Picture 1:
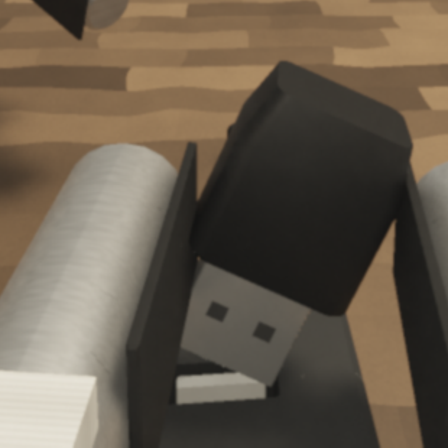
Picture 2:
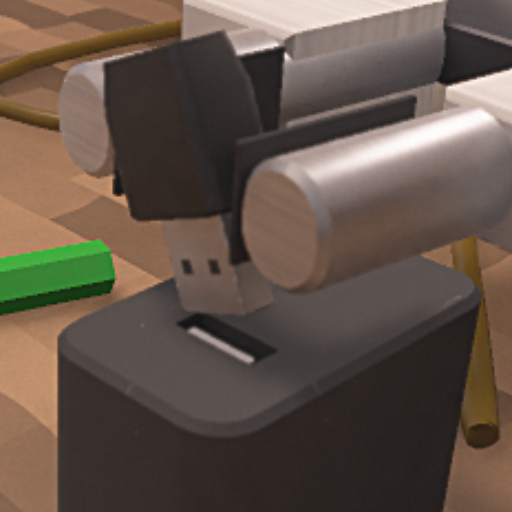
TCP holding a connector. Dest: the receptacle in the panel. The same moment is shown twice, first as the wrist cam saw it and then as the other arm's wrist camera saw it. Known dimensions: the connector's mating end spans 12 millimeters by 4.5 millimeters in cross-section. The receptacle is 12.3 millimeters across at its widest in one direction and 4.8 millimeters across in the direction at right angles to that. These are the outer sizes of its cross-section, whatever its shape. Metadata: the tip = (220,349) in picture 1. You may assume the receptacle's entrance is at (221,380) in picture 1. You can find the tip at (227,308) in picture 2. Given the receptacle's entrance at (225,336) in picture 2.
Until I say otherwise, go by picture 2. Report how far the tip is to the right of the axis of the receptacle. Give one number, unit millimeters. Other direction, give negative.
0.0
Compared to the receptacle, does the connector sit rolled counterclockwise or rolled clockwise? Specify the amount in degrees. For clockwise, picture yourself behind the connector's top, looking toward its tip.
Clockwise, 8°
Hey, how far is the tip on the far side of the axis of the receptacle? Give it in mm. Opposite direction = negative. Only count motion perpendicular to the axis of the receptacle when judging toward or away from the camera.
-0.1
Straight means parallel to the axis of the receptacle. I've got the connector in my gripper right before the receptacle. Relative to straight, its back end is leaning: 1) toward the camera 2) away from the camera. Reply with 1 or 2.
2
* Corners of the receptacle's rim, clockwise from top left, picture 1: (165,365), (275,358), (280,396), (162,404)
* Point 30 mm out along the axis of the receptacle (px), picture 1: (220,125)
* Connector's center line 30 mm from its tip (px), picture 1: (339,109)
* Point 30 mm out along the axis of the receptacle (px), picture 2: (243,93)
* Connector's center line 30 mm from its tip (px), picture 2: (163,54)
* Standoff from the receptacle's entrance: 3.9 mm
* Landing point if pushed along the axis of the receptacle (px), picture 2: (225,337)
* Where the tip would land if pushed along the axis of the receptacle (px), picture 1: (221,379)
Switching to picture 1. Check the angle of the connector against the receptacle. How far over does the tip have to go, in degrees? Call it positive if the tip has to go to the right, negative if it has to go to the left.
+24°
